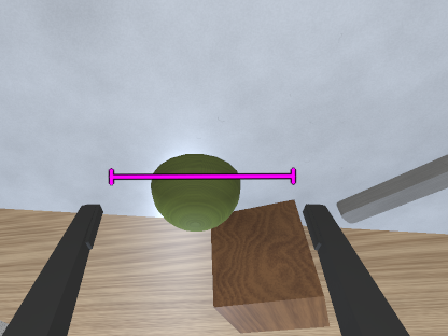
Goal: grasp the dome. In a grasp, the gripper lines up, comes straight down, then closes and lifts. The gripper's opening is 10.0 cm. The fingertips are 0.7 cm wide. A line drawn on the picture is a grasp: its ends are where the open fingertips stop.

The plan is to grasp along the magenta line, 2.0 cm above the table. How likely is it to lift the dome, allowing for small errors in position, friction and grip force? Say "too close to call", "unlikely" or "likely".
unlikely
